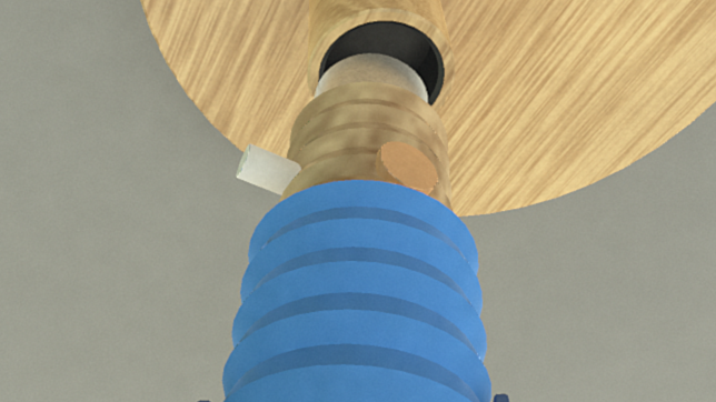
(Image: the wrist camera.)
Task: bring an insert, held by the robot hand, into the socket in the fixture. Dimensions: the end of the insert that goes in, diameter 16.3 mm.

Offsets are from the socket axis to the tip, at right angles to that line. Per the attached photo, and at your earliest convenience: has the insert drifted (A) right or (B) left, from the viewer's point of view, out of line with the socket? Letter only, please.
B

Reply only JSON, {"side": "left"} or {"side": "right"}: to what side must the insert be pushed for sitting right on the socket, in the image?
{"side": "right"}

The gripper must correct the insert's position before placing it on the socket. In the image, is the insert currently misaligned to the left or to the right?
To the left

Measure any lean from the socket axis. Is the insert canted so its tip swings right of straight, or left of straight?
Right
